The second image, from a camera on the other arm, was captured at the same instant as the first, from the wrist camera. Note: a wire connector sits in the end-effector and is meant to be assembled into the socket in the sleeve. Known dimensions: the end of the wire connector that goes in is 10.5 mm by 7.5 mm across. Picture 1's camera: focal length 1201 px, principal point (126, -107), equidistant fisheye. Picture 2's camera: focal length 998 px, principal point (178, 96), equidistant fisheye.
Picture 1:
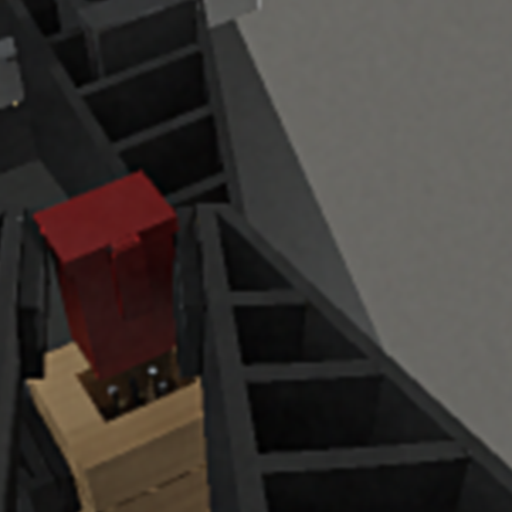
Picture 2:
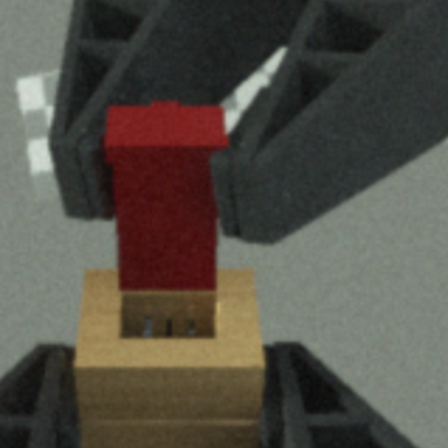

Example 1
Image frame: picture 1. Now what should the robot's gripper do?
It's lined up and straight, so guide it straight in.

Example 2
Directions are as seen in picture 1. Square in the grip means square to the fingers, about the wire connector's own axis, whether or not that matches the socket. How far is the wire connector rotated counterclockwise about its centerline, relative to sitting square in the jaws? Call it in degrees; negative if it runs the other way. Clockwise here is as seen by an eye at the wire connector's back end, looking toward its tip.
24
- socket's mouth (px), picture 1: (135, 378)
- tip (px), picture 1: (129, 341)
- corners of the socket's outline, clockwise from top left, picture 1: (74, 374), (164, 335), (197, 381), (105, 423)
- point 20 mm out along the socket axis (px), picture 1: (109, 253)
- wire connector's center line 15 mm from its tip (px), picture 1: (109, 243)
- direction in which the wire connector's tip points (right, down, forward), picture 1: [0.14, 0.88, 0.45]
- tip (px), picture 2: (167, 271)
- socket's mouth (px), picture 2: (169, 315)
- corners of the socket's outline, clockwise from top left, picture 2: (121, 292), (216, 292), (220, 338), (118, 338)
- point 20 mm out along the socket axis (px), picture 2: (168, 168)
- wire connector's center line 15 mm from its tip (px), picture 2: (166, 157)
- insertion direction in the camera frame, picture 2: [0.00, 0.88, 0.47]
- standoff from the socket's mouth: 6 mm
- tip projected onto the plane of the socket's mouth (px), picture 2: (167, 314)
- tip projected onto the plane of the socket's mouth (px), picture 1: (137, 378)
